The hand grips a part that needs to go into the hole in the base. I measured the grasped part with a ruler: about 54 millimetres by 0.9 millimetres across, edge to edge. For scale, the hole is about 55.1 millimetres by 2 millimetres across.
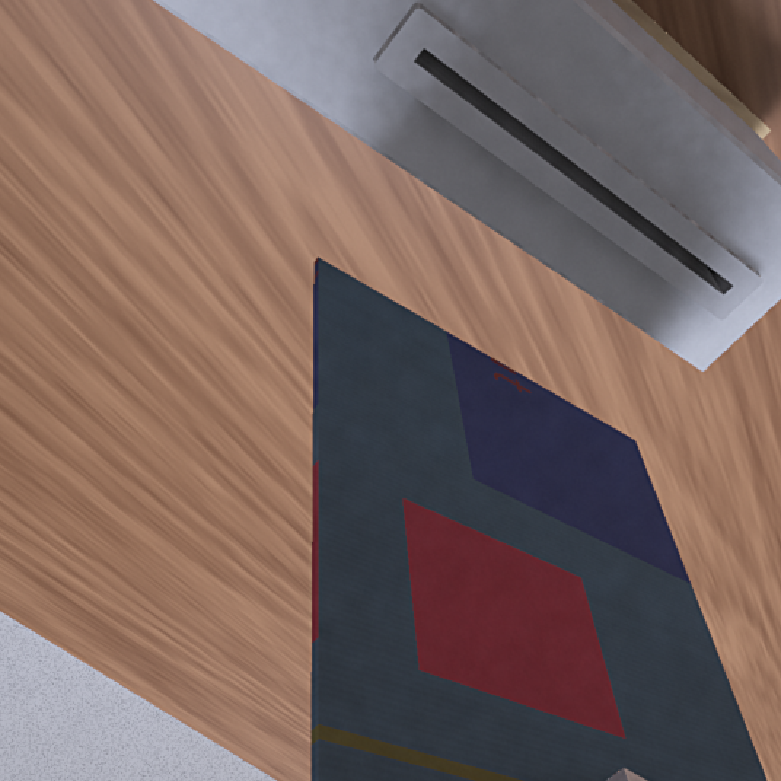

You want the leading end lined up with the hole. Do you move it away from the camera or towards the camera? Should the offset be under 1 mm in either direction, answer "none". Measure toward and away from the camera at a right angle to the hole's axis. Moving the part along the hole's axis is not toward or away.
towards

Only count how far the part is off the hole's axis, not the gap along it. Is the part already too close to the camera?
No

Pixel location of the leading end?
(492, 360)

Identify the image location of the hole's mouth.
(592, 186)

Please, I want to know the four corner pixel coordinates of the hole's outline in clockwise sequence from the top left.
(427, 50), (731, 284), (722, 293), (416, 63)

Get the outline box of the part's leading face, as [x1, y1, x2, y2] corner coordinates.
[323, 261, 628, 439]

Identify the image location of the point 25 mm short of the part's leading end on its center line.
(524, 495)

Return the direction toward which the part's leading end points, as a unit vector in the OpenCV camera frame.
[-0.19, -0.61, 0.77]

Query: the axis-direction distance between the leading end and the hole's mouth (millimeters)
8

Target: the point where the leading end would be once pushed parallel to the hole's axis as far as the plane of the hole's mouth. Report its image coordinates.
(484, 325)
